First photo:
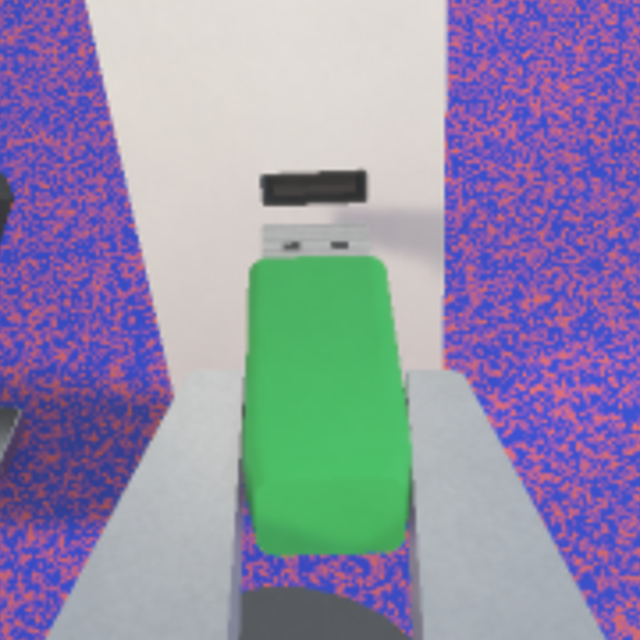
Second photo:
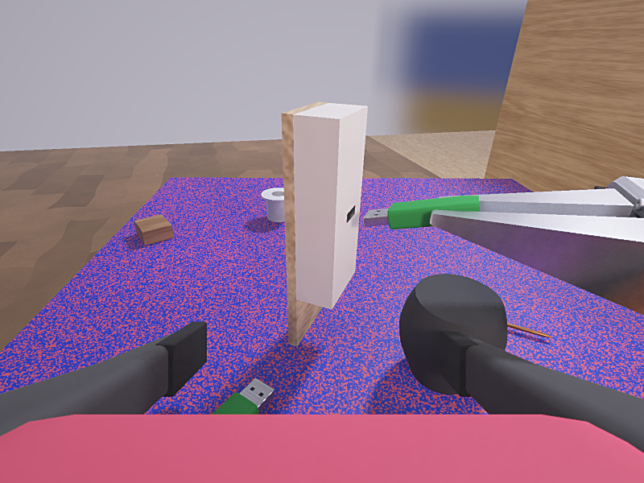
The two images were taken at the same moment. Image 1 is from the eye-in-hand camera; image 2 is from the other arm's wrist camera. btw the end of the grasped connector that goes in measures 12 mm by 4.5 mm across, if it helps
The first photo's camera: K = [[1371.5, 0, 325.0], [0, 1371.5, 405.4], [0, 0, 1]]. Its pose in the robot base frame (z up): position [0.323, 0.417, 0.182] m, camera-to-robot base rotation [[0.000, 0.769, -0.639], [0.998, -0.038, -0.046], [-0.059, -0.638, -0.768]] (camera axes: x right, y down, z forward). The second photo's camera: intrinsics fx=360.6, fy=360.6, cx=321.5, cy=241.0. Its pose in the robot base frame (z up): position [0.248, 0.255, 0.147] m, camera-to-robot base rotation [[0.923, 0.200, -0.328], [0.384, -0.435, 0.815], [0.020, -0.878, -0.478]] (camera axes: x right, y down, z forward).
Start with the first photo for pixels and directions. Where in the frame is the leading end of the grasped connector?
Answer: [314, 240]
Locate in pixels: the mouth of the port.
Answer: [314, 188]
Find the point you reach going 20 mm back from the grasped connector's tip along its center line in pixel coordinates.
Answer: [320, 331]
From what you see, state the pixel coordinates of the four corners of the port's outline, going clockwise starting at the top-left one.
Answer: [258, 174], [367, 169], [369, 202], [262, 207]
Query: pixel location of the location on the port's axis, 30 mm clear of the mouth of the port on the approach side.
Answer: [312, 382]
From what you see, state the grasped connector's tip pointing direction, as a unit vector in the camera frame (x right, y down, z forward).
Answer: [-0.03, -0.57, 0.82]
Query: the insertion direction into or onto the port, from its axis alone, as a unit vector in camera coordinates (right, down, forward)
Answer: [0.00, -0.77, 0.64]
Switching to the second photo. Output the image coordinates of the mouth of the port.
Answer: [351, 214]
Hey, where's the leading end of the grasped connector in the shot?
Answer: [366, 218]
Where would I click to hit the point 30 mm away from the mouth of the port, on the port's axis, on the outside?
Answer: [413, 225]
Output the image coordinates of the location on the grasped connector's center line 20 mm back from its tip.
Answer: [408, 214]
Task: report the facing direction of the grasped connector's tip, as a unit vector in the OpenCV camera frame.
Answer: [-0.91, 0.06, 0.40]
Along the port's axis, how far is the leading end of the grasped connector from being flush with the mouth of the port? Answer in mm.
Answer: 7.9 mm
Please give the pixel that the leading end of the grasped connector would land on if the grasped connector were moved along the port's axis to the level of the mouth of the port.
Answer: [350, 215]
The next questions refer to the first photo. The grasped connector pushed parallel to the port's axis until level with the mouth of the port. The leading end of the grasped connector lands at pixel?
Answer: [315, 193]
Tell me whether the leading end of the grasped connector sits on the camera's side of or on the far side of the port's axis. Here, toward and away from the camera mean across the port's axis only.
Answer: far side
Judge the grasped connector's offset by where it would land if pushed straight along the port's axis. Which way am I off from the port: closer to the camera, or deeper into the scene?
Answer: Deeper into the scene.
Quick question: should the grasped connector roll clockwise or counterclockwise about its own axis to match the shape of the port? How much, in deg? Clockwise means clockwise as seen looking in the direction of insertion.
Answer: counterclockwise, 3°
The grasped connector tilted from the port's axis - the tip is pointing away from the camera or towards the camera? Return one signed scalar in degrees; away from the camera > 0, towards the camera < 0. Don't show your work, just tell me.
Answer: 16
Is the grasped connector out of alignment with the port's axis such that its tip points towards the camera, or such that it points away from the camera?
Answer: away
